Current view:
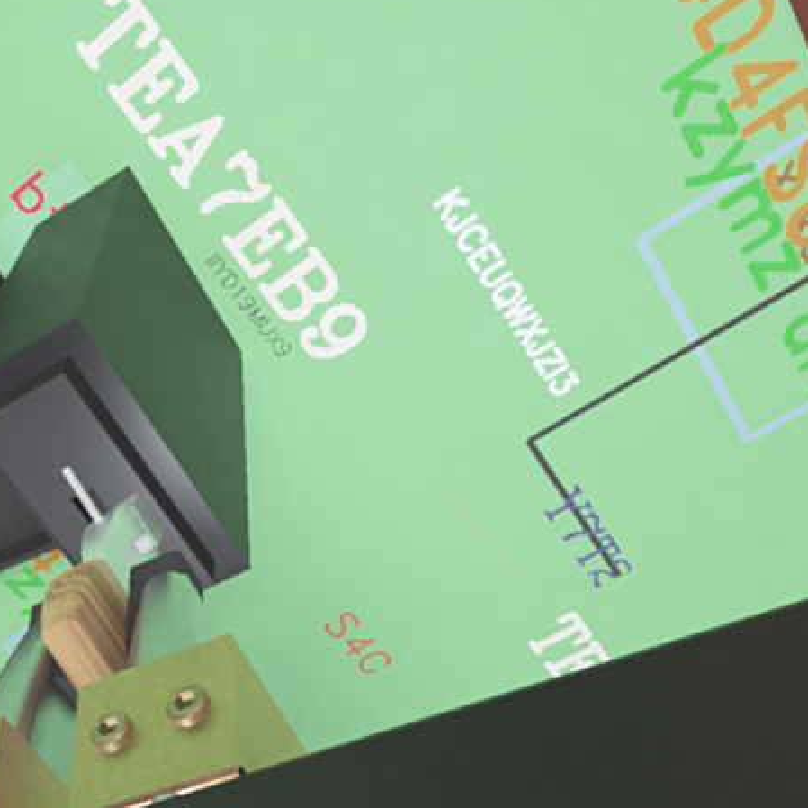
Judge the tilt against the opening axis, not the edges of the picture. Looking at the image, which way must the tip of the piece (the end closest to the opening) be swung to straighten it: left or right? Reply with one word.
left
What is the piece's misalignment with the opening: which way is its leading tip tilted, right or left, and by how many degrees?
Right, 6 degrees
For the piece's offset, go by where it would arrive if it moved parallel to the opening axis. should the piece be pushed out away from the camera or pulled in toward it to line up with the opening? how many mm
pushed out away from the camera, 6.7 mm
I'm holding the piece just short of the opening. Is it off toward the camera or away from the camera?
It's off toward the camera.
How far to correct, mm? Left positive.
8.3 mm
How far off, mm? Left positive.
-8.3 mm
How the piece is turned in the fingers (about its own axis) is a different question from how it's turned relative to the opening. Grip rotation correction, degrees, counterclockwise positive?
-7°
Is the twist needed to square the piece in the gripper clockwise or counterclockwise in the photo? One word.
clockwise
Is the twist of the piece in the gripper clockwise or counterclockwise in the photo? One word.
counterclockwise
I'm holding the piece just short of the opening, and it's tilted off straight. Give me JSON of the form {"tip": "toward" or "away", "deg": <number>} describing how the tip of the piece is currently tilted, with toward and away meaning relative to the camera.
{"tip": "away", "deg": 15}
